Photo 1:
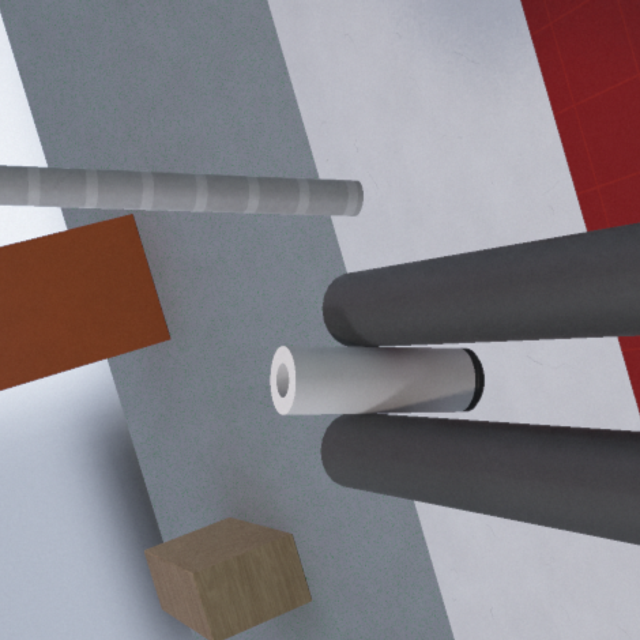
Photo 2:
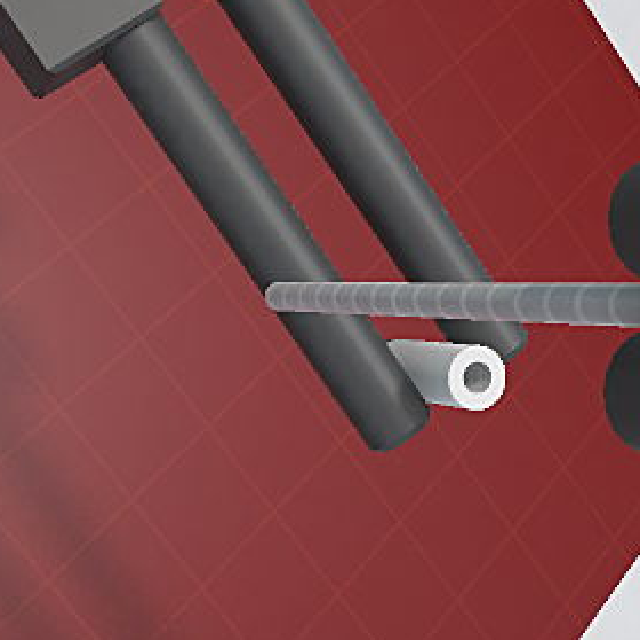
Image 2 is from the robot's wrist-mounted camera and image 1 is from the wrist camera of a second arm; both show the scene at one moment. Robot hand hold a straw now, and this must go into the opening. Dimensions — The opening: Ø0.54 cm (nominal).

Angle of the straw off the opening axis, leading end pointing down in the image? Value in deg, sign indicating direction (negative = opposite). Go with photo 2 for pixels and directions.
0.2

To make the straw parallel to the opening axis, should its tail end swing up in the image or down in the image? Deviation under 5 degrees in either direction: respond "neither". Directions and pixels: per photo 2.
neither

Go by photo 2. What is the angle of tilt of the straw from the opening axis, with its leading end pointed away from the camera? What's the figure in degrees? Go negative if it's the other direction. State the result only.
-1.6

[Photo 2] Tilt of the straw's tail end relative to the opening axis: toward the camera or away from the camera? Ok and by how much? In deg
away, 1.6 degrees

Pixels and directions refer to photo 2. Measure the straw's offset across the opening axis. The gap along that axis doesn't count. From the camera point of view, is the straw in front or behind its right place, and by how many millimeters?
In front, 37 mm

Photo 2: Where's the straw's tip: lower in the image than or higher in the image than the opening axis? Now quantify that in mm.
higher, 10 mm
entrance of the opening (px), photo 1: (282, 380)
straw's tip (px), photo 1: (355, 198)
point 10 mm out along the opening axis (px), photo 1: (221, 380)
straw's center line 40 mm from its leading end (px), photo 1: (20, 186)
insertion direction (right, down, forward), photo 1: [0.95, 0.00, 0.32]
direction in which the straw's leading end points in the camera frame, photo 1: [0.95, -0.02, 0.30]
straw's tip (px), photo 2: (278, 296)
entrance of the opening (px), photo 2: (477, 377)
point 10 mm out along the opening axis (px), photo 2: (506, 381)
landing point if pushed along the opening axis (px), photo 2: (271, 296)
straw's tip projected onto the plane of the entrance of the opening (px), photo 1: (376, 199)

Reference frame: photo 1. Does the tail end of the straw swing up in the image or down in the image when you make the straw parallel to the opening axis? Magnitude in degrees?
up, 1.4 degrees
